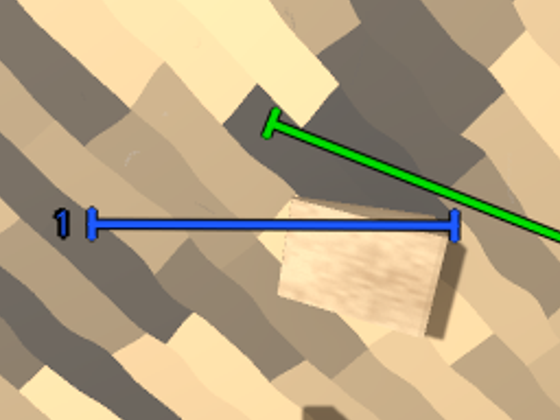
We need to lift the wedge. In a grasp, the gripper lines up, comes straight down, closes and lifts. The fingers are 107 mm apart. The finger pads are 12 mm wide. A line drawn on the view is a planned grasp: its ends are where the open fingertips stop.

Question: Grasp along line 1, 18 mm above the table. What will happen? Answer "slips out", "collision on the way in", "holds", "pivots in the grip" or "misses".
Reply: slips out
